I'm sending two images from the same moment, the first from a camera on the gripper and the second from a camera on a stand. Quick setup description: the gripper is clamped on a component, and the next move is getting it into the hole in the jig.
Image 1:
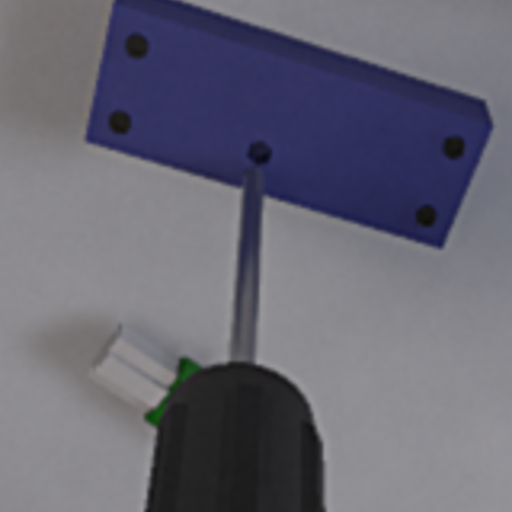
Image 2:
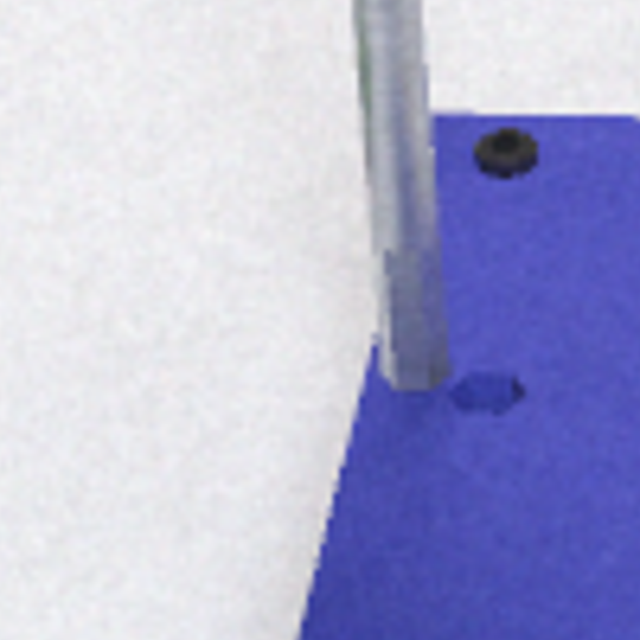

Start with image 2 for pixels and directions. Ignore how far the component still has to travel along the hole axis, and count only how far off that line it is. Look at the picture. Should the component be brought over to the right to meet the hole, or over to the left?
right
